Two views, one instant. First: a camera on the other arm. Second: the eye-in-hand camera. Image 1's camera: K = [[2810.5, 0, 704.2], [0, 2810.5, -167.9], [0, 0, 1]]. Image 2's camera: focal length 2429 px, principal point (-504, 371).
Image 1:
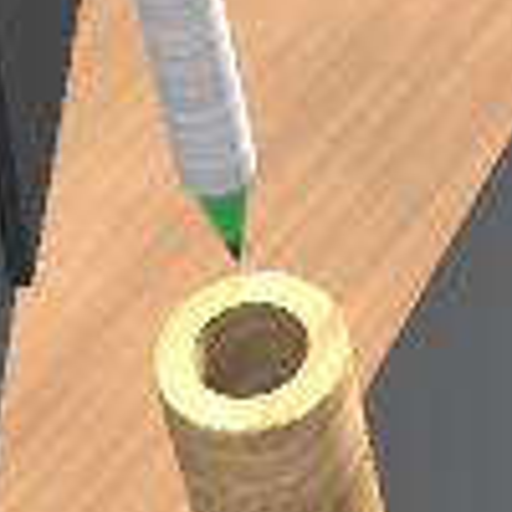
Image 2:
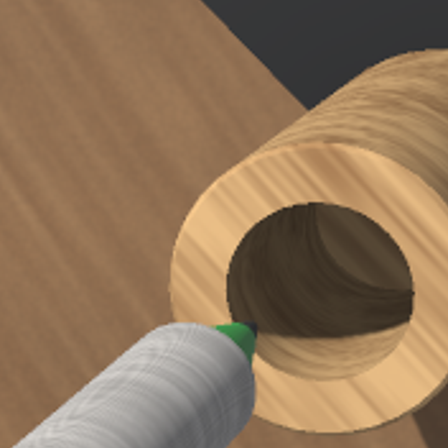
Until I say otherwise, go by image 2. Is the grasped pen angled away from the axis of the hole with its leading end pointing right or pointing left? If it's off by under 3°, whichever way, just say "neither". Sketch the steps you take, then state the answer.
Leading end at (251, 327)
20 mm back along its center line: (174, 400)
If it were straight, that would be at (174, 401)
The difference has a component of 0.0 px left
At about 15.43 px/mm, that's 0.0 / 15.43 = 0.0 mm
Its rear end leans asin(0.0 / 20) = 0° that way
=> neither

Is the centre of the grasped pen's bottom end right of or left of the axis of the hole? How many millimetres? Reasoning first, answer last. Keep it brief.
Leading end at (251, 327), hole at (318, 292)
Gap along the axis ≈ 16.1 mm
Pushed straight in, it lands at (304, 276)
Its miss has a component of 15.8 px left
Scale that way ≈ 13.32 px/mm
Offset = 15.8 / 13.32 = 1.2 mm
=> Left, 1.2 mm

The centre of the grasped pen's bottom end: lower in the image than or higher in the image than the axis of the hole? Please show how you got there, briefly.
Leading end at (251, 327), hole at (318, 292)
Gap along the axis ≈ 16.1 mm
Pushed straight in, it lands at (304, 276)
Its miss has a component of 14.1 px up in the image
Scale that way ≈ 12.58 px/mm
Offset = 14.1 / 12.58 = 1.1 mm
=> Higher
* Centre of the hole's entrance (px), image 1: (249, 349)
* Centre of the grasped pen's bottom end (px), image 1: (237, 256)
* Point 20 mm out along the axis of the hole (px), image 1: (225, 246)
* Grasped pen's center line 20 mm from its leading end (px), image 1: (211, 146)
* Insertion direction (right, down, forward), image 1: [0.03, 0.72, 0.70]
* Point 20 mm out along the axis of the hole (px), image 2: (253, 358)
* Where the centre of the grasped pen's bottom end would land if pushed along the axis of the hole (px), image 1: (256, 339)
